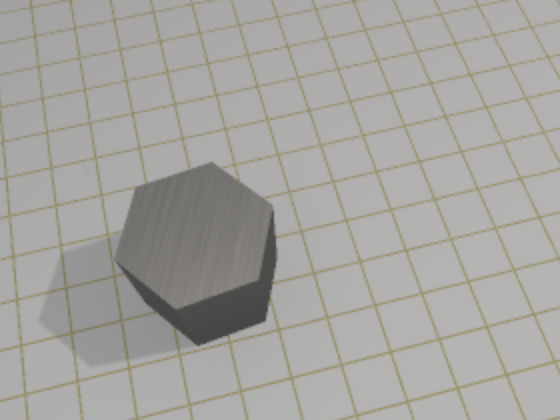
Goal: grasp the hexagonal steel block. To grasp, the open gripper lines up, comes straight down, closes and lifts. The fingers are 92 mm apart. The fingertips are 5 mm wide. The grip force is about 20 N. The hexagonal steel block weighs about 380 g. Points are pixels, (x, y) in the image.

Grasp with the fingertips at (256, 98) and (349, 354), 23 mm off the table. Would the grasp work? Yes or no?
No
